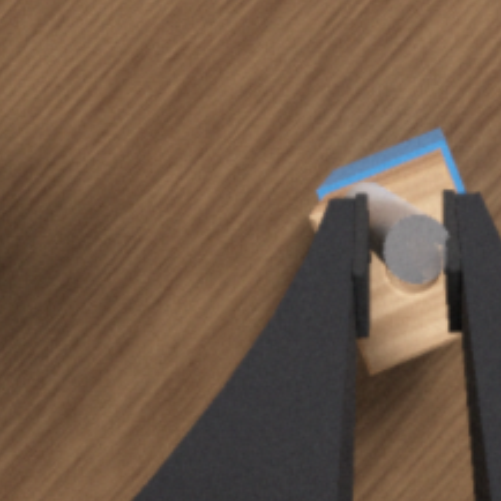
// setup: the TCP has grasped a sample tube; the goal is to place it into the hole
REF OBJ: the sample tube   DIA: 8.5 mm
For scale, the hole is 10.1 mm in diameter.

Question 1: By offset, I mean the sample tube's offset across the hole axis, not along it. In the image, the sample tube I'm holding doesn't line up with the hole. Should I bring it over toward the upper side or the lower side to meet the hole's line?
lower
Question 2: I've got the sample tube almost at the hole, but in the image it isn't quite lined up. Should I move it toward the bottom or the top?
bottom
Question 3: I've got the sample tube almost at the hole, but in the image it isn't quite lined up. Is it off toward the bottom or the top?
top
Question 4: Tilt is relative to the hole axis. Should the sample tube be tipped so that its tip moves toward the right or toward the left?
Its tip should move toward the right.
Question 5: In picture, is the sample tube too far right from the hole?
No
